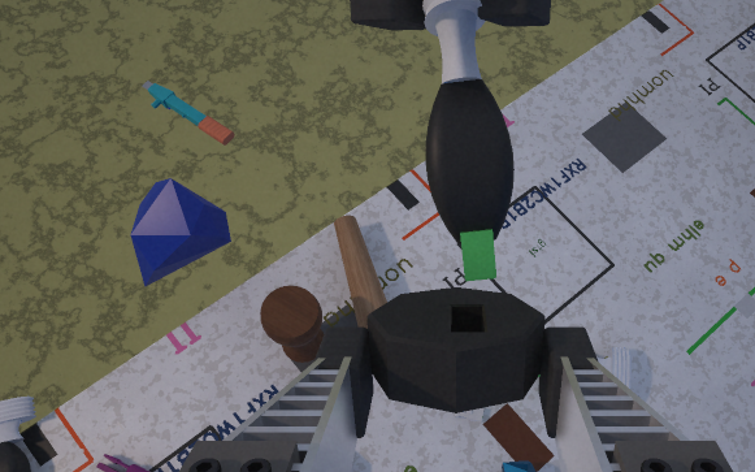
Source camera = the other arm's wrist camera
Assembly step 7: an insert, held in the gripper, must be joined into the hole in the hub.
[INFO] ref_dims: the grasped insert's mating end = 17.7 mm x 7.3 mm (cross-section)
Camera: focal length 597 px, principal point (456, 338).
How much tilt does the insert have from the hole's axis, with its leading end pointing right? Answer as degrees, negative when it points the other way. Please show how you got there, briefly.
Leading end at (479, 272)
50 mm back along its center line: (458, 48)
If it were straight, that would be at (483, 45)
The difference has a component of 25.1 px left
At about 4.63 px/mm, that's 25.1 / 4.63 = 5.4 mm
Its tail end leans asin(5.4 / 50) = 6° that way, so its leading end points right
So: +6

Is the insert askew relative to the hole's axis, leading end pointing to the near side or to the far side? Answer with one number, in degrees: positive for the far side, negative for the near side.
-4

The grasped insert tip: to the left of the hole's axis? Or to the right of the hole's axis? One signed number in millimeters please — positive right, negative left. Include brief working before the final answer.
Leading end at (479, 272), hole at (467, 317)
Gap along the axis ≈ 10.1 mm
Pushed straight in, it lands at (479, 311)
Its miss has a component of 11.6 px right
Scale that way ≈ 4.03 px/mm
Offset = 11.6 / 4.03 = 2.9 mm
So: +2.9

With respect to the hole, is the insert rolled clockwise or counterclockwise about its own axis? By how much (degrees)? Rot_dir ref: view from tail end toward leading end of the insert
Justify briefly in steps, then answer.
Across its leading end, its midline runs from (465, 273) to (493, 270)
Matched to the hole, that would run from (465, 273) to (493, 270)
So it's rolled about 0°
So: 0°

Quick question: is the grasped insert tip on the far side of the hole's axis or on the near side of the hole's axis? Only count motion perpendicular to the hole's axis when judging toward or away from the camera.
Far side

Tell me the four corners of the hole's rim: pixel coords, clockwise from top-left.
(451, 304), (482, 304), (485, 331), (451, 331)

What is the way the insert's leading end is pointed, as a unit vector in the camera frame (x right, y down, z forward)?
[0.11, 0.94, 0.31]

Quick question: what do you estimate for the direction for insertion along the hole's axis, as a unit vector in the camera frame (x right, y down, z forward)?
[0.00, 0.93, 0.38]
